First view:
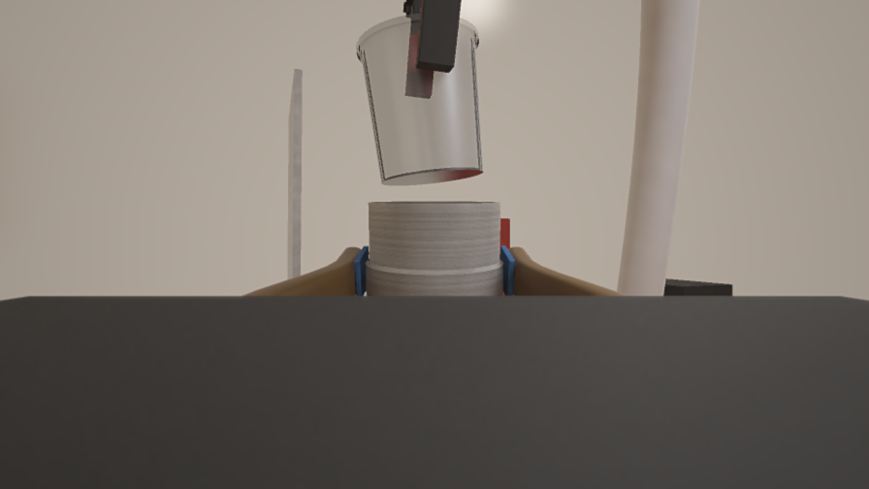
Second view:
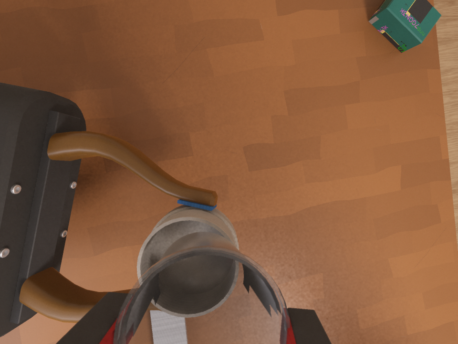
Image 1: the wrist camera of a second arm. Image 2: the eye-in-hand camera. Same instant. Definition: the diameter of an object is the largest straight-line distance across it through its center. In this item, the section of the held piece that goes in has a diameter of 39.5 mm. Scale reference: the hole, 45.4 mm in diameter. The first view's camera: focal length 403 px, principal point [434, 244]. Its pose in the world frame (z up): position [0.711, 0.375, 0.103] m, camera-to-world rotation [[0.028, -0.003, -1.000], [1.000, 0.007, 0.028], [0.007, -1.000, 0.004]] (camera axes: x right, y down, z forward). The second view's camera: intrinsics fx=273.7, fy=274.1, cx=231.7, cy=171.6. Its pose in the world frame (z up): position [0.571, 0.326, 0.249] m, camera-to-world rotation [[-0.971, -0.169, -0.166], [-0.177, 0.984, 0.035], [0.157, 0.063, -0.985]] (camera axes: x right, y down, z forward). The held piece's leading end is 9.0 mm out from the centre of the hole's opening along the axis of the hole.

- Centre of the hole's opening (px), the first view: [434, 202]
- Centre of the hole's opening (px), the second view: [188, 267]
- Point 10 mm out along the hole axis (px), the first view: [434, 174]
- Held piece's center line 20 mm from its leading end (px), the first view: [426, 126]
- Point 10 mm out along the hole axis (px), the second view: [185, 276]
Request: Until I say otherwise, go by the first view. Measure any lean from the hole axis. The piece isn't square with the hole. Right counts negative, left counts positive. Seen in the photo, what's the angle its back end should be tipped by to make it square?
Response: -6.4°
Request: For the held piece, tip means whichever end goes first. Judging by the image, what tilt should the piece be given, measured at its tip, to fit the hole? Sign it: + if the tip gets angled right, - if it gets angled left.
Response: -6.4°
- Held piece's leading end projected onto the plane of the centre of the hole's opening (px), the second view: [203, 268]
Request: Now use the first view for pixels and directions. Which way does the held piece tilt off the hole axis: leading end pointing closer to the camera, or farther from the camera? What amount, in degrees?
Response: 4.0° closer
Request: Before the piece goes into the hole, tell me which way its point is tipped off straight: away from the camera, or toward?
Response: Toward
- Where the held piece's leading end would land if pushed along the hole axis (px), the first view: [432, 201]
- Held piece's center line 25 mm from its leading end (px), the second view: [203, 298]
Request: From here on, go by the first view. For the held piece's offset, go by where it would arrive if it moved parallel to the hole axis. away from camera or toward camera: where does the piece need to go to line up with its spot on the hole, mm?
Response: toward camera, 7.2 mm
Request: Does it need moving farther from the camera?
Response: No.
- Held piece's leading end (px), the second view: [201, 276]
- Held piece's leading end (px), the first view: [432, 178]
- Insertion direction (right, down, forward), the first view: [0.00, 0.99, 0.12]
